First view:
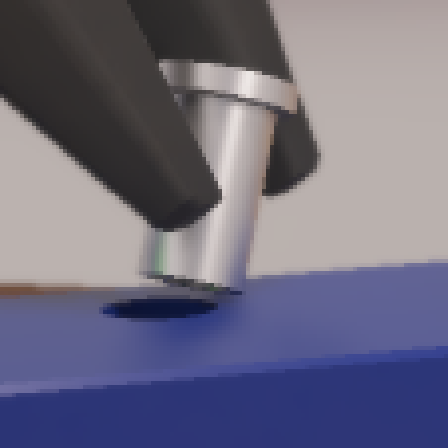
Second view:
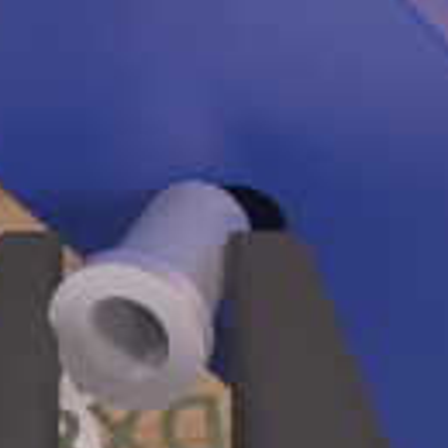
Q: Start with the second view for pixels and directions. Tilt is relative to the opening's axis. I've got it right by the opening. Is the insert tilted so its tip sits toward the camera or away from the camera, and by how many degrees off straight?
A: Tip away from the camera, 6°
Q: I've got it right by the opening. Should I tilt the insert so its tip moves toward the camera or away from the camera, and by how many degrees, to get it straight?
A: Tip toward the camera, 6°
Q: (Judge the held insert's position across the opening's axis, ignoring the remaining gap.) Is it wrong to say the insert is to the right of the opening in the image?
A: Yes
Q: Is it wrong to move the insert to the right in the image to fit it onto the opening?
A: No
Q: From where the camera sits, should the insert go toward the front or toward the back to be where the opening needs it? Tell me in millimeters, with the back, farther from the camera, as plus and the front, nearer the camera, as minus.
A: +1.6 mm
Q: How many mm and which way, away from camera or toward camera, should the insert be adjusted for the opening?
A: 1.6 mm away from the camera.
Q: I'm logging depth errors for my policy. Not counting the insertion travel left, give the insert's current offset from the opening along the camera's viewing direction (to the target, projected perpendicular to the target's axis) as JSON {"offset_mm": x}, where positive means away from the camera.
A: {"offset_mm": -1.6}
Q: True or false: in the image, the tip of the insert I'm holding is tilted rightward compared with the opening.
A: True
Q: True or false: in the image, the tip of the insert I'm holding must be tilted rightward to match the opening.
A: False
